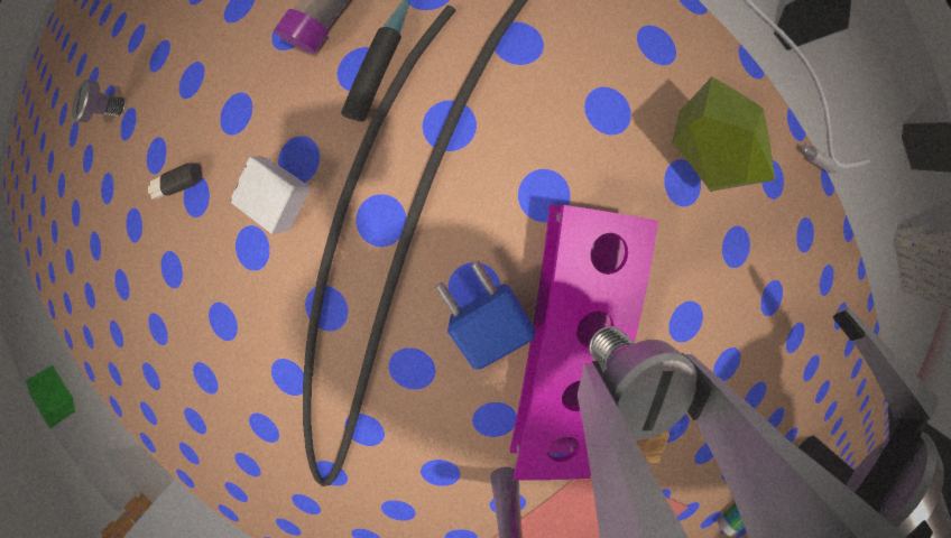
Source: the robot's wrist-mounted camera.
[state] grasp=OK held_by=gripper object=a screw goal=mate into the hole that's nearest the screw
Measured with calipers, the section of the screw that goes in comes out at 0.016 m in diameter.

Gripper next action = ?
It's lined up and straight, so push it straight in.
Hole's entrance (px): (595, 330)
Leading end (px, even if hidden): (607, 343)
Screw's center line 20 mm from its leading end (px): (626, 365)
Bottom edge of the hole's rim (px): (593, 348)
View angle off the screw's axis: 32.6°
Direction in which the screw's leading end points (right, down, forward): [0.00, -0.21, 0.98]
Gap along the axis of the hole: 14.1 mm
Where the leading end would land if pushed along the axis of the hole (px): (595, 330)
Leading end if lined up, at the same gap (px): (606, 342)
